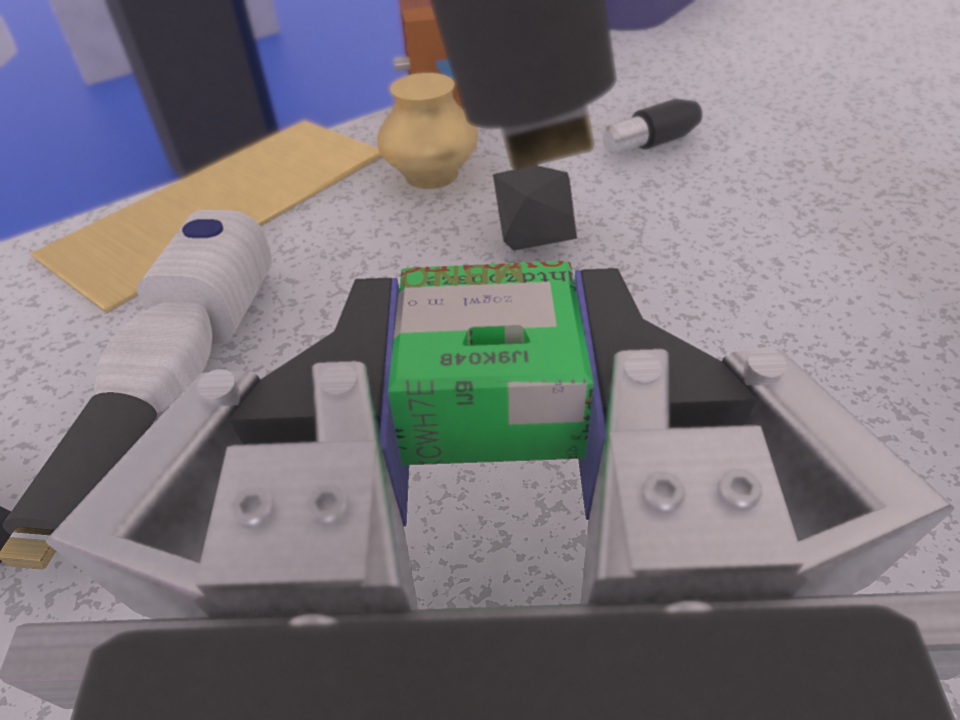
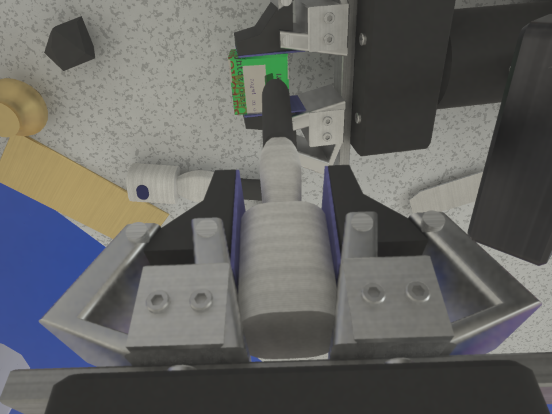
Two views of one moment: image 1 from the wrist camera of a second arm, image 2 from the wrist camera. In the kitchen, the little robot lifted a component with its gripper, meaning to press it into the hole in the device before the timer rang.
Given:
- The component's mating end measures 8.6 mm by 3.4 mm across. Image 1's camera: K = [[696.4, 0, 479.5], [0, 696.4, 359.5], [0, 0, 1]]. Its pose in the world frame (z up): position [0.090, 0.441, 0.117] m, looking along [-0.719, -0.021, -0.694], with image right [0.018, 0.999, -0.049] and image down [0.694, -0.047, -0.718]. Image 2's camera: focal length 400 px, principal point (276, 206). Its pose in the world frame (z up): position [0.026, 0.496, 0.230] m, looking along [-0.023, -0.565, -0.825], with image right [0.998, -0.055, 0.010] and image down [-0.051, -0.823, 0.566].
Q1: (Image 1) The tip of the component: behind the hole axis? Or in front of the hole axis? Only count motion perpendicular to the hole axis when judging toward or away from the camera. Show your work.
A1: Image 1: tip at (552, 152), hole at (495, 335)
Image 2: tip at (275, 88), hole at (269, 83)
Let g be the gap along the axis, d the offset away from image 1's camera, and s the offset to the right in image 1
s ≈ 6.4 mm
In image 1 it looks 18.5 mm out along the axis: 0.74 g + 0.67 d - 0.03 s = 18.5
In image 2 it looks 2.2 mm across the axis (right is positive): -1.0 d - 0.03 s = 2.2
Solving: g = 27.4 mm, d = -2.4 mm
So: in front
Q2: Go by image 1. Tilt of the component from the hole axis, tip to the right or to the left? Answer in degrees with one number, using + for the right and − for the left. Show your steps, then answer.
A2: Tip at (552, 152)
10 mm back along its center line: (530, 57)
If it were straight, that would be at (555, 52)
The difference has a component of 25.1 px to the left
At about 10.86 px/mm, that's 25.1 / 10.86 = 2.3 mm
Its back end leans asin(2.3 / 10) = 13° that way, so its tip points to the right
So: 13
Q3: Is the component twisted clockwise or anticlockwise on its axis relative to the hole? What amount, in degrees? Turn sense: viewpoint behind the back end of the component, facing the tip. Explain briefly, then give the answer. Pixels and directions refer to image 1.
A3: Across its tip, its midline runs from (512, 162) to (592, 142)
Matched to the hole, that would run from (512, 163) to (592, 142)
So it's rolled about 1° clockwise
So: 1 degree clockwise
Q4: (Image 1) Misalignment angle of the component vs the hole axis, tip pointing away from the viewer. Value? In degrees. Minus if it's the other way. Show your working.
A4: If it were straight, the component would be seen about 63° from end-on
It's seen about 61° from end-on
Its back end leans 63 - 61 = 2° toward the viewer, so its tip points away from the viewer
So: 2
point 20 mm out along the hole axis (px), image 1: (492, 202)
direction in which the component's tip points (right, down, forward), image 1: [0.27, 0.68, 0.68]
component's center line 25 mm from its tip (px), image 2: (277, 128)
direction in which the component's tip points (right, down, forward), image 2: [-0.03, -0.73, 0.68]
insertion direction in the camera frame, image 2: [-0.01, -0.56, 0.83]
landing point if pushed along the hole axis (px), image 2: (274, 68)
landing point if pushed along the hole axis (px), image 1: (544, 347)
